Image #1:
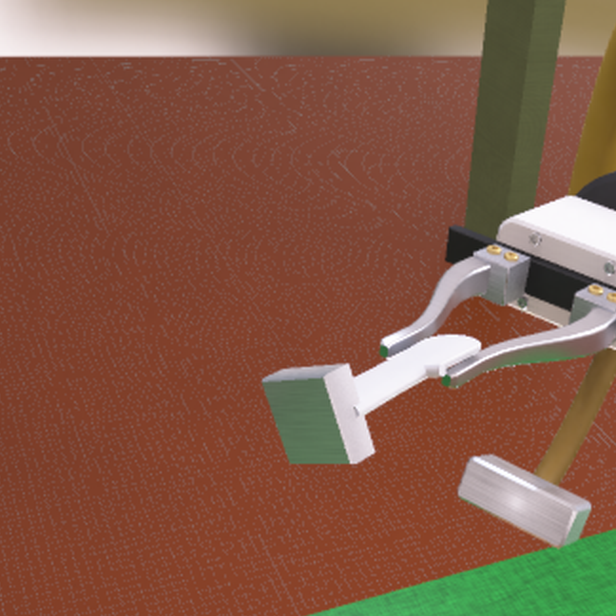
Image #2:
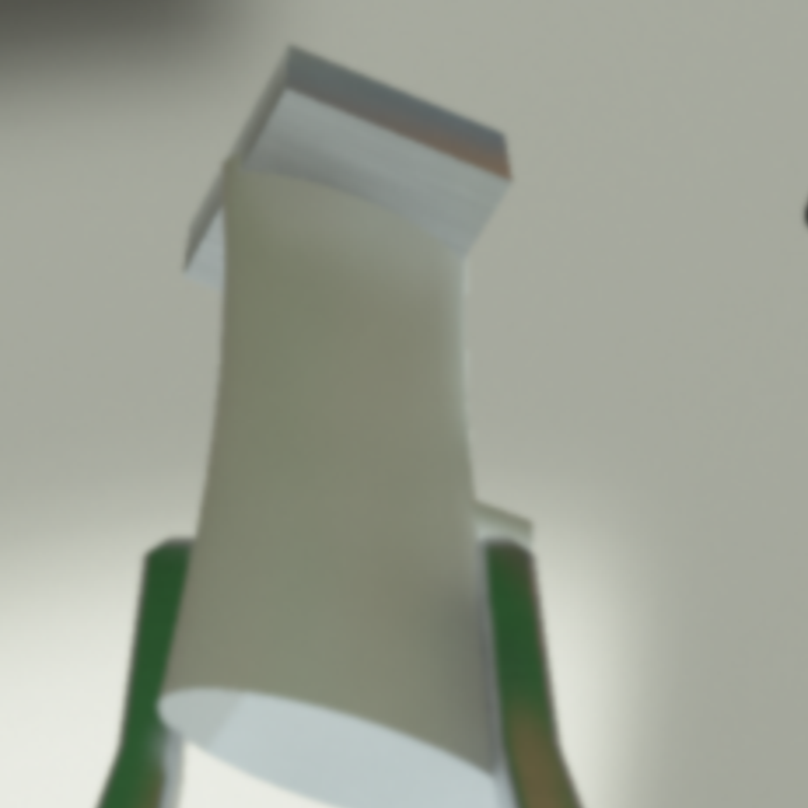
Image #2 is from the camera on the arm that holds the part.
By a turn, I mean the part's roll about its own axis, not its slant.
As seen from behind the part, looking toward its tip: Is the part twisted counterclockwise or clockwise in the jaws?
clockwise
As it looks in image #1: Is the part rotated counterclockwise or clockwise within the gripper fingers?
counterclockwise
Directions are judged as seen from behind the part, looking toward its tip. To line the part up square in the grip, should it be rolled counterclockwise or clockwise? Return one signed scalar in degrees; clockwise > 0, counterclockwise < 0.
-26
